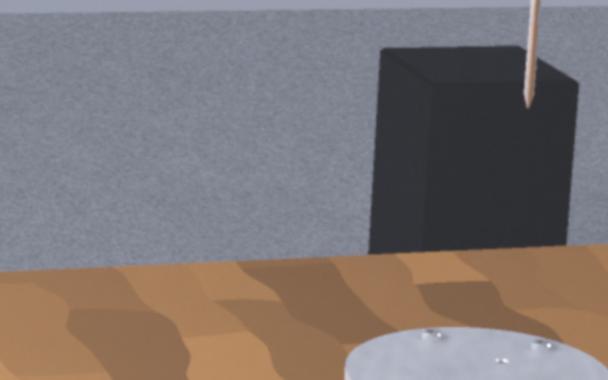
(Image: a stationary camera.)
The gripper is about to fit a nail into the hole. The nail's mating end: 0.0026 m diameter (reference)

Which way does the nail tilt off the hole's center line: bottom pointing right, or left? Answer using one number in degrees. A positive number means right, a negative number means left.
0
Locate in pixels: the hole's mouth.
[501, 361]
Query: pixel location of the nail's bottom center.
[528, 108]
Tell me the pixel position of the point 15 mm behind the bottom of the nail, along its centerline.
[532, 53]
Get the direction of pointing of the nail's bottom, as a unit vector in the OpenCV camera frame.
[-0.06, 0.97, 0.25]
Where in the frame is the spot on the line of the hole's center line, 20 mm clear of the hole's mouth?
[506, 292]
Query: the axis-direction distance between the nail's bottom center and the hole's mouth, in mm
72.0
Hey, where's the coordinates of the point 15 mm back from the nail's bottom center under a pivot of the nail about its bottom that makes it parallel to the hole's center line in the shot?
[532, 53]
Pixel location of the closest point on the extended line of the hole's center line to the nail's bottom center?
[520, 108]
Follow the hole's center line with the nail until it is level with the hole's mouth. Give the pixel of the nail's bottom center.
[509, 360]
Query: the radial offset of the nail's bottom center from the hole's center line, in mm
2.3
